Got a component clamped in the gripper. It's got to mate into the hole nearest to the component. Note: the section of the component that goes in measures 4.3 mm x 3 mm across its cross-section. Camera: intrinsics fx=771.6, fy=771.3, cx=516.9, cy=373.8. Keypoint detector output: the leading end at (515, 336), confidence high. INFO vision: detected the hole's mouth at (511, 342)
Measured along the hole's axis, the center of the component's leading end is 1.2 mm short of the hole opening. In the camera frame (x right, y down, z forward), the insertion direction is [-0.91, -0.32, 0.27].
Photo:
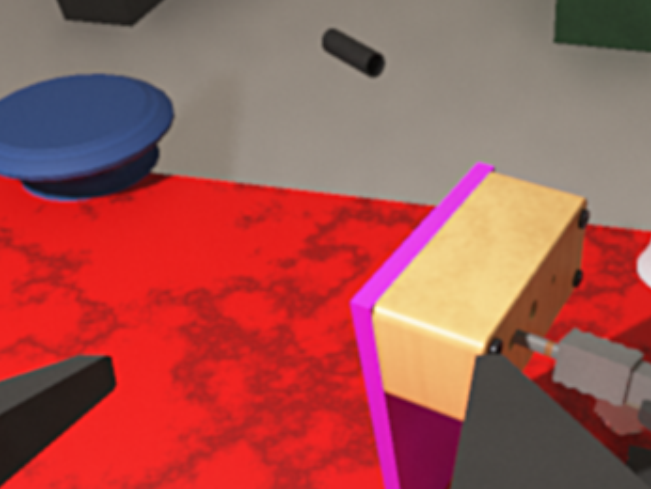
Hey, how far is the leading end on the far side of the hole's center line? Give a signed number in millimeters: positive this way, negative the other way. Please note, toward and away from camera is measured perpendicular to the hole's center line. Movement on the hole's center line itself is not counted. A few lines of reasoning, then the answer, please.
Leading end at (515, 336), hole at (511, 342)
Gap along the axis ≈ 1.2 mm
Pushed straight in, it lands at (511, 334)
Its miss has a component of 2.4 px nearer to the camera
Scale that way ≈ 1.07 px/mm
Offset = 2.4 / 1.07 = 2.2 mm
So: -2.2

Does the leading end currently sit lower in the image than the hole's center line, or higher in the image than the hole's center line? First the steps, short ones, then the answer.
Leading end at (515, 336), hole at (511, 342)
Gap along the axis ≈ 1.2 mm
Pushed straight in, it lands at (511, 334)
Its miss has a component of 7.6 px toward the top of the picture
Scale that way ≈ 3.67 px/mm
Offset = 7.6 / 3.67 = 2.1 mm
So: higher

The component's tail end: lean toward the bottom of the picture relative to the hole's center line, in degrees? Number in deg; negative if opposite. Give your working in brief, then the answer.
Leading end at (515, 336)
30 mm back along its center line: (617, 374)
If it were straight, that would be at (620, 371)
The difference has a component of 3.5 px toward the bottom of the picture
At about 3.87 px/mm, that's 3.5 / 3.87 = 0.9 mm
Its tail end leans asin(0.9 / 30) = 2° that way, so its leading end points toward the top of the picture
So: +2

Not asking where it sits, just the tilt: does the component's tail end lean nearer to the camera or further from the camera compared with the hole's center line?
nearer
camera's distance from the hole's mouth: 21.1 cm
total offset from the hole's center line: 3.0 mm
